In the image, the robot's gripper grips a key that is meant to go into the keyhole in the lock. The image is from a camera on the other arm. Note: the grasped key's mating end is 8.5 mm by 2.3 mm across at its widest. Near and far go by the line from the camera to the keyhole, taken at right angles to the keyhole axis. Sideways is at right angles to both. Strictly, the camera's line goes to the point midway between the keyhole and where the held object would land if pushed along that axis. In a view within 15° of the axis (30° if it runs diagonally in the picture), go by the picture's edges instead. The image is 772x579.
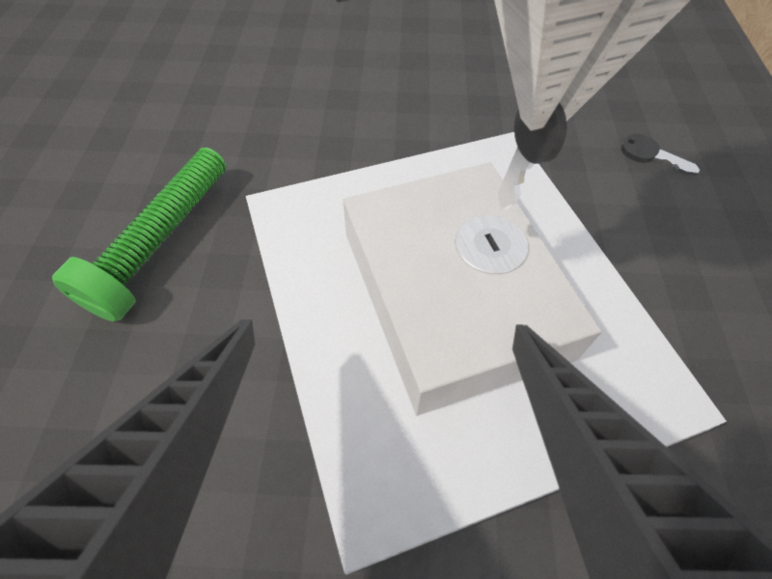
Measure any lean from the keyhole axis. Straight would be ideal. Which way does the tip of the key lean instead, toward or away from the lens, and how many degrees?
Toward the lens, 5°
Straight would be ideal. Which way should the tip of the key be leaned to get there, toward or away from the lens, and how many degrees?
Away from the lens, 5°
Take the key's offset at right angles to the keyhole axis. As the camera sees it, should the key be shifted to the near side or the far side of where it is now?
the far side
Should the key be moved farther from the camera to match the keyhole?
Yes
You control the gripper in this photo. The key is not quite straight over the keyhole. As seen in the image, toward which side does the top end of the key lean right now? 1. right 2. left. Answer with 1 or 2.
1
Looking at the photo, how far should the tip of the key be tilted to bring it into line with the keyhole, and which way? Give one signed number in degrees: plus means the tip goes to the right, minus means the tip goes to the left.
5°
